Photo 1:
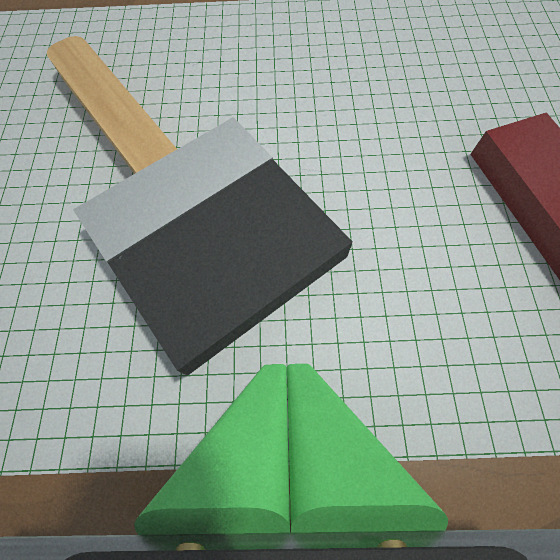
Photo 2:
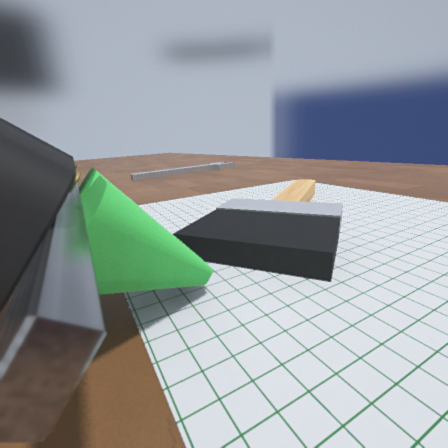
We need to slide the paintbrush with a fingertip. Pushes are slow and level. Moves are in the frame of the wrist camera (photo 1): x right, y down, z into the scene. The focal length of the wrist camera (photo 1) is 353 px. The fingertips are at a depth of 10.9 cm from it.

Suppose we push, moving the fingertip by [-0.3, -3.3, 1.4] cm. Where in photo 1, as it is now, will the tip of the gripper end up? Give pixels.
[276, 265]

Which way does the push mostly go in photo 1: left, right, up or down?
up

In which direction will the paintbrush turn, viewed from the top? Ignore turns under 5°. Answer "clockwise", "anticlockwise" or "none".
anticlockwise
